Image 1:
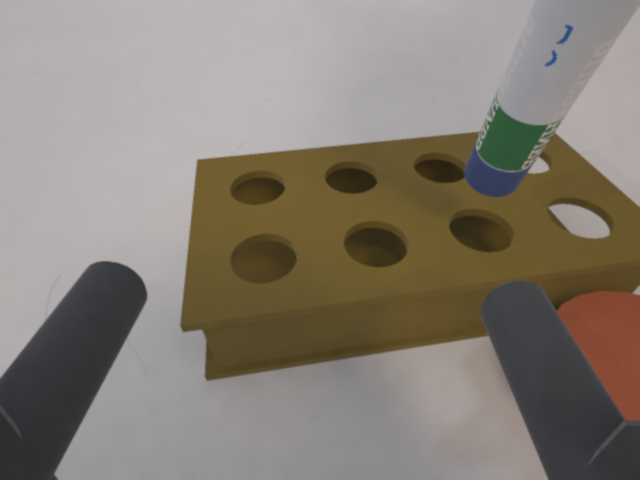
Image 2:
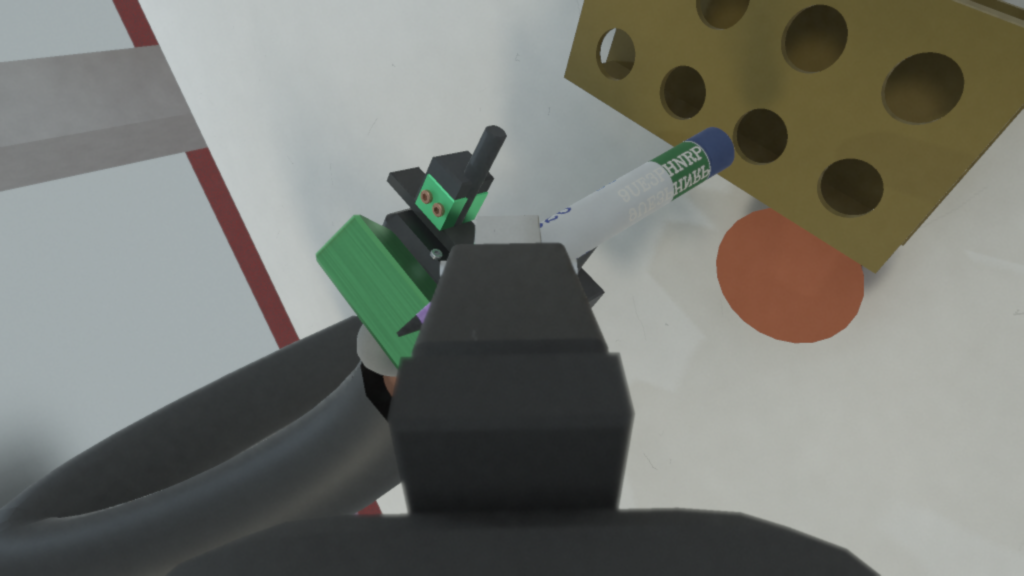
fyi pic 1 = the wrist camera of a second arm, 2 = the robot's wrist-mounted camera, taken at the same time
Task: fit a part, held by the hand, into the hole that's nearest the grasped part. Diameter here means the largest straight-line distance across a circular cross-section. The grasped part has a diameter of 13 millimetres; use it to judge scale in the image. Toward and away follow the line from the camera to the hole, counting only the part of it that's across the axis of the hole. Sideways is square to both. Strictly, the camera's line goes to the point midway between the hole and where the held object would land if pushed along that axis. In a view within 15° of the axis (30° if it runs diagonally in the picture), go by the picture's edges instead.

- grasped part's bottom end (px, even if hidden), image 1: (490, 176)
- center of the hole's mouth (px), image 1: (481, 229)
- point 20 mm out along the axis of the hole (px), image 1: (504, 170)
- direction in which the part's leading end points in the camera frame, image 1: [0.07, 0.45, 0.89]
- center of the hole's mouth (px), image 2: (759, 137)
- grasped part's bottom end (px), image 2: (719, 146)
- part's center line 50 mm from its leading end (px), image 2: (587, 223)
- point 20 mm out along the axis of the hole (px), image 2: (726, 152)
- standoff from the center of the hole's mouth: 18.8 mm
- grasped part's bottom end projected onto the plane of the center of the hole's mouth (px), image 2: (749, 133)
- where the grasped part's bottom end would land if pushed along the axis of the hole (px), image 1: (470, 231)

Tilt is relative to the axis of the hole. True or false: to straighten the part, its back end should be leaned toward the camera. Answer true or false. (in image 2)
true

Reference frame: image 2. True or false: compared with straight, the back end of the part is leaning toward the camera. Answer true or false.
false

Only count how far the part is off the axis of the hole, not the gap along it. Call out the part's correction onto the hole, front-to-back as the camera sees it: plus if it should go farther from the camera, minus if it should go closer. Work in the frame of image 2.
-2.4 mm

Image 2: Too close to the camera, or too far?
Too far.

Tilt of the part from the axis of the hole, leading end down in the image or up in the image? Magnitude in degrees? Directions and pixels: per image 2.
up, 5 deg

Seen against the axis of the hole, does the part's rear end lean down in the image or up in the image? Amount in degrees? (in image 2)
down, 5 deg
